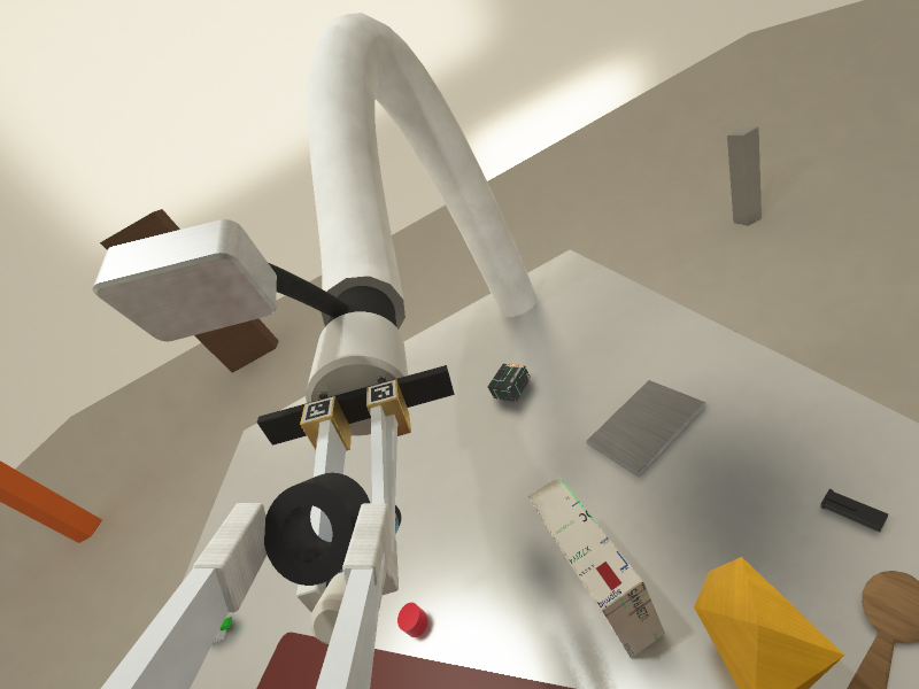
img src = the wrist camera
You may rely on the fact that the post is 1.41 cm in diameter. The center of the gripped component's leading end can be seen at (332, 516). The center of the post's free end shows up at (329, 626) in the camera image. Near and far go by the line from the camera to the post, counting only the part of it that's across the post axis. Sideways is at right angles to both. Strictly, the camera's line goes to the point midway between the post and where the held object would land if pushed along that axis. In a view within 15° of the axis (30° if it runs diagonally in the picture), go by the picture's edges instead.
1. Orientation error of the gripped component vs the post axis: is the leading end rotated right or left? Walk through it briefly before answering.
Leading end at (332, 516)
10 mm back along its center line: (314, 528)
If it were straight, that would be at (320, 532)
The difference has a component of 6.4 px left
At about 3.59 px/mm, that's 6.4 / 3.59 = 1.8 mm
Its rear end leans asin(1.8 / 10) = 10° that way, so its leading end points right
So: Right
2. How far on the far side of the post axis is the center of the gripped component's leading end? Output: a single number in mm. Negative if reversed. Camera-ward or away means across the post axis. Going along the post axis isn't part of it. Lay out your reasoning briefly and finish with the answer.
Leading end at (332, 516), post at (329, 626)
Gap along the axis ≈ 2.8 mm
Pushed straight on, it lands at (335, 513)
Its miss has a component of 98.0 px toward the camera
Scale that way ≈ 3.25 px/mm
Offset = 98.0 / 3.25 = 30.2 mm
So: -30.2
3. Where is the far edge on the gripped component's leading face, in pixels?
(309, 553)
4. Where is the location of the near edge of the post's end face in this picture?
(338, 612)
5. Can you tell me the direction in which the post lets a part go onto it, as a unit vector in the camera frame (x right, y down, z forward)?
[0.02, 0.02, 1.00]
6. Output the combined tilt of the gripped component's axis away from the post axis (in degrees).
10
